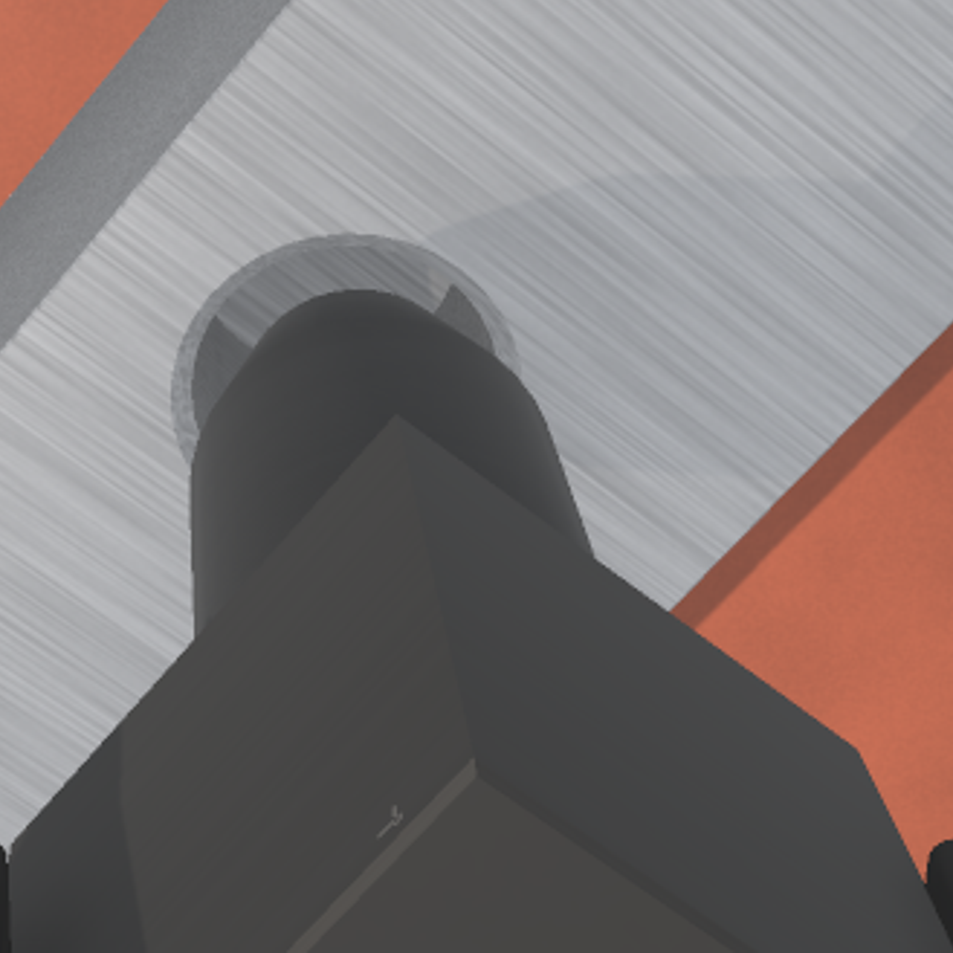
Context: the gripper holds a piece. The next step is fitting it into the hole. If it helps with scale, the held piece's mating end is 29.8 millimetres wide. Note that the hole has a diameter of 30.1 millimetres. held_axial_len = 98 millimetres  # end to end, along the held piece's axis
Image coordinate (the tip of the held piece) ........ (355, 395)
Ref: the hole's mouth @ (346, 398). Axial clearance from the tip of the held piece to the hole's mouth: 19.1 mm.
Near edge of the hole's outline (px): (326, 255)
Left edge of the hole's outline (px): (193, 419)
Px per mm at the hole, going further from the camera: 9.4
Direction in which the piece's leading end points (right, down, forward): [-0.03, -0.37, 0.93]
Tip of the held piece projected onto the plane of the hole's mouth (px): (343, 311)
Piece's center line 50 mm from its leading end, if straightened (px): (400, 702)
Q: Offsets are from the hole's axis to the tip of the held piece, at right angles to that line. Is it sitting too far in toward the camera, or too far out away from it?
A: Too far in toward the camera
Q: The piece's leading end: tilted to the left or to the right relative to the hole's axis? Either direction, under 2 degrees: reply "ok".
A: ok
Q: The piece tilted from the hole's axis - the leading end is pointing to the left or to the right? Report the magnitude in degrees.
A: Left, 1 degree
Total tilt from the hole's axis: 1 degree
